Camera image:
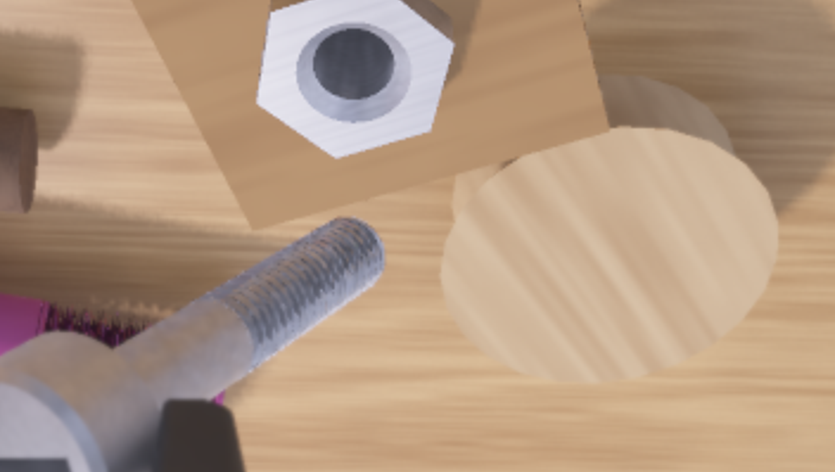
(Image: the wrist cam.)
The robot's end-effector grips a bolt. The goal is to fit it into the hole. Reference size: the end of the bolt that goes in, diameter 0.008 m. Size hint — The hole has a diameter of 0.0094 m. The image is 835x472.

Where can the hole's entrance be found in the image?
(353, 74)
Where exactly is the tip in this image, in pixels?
(353, 251)
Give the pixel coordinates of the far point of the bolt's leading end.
(347, 285)
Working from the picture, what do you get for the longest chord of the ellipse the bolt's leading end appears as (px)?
75
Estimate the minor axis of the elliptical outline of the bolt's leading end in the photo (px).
62
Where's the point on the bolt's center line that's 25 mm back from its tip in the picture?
(221, 337)
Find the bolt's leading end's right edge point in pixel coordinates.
(386, 257)
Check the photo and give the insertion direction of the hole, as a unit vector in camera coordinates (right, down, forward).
[-0.02, -0.73, 0.68]
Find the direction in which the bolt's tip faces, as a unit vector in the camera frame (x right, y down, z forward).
[0.44, -0.39, 0.80]
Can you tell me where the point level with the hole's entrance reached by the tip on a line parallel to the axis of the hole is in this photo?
(352, 108)
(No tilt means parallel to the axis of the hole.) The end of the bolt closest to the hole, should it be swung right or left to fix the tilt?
It should be swung left.
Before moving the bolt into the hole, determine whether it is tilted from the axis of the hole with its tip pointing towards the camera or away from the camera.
away
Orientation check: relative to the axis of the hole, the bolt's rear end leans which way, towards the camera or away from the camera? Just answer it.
towards
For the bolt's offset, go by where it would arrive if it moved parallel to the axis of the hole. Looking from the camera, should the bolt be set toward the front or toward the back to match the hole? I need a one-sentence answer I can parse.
It should be set toward the front.
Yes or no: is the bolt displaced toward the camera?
No
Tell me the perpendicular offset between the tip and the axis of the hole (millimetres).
4.6
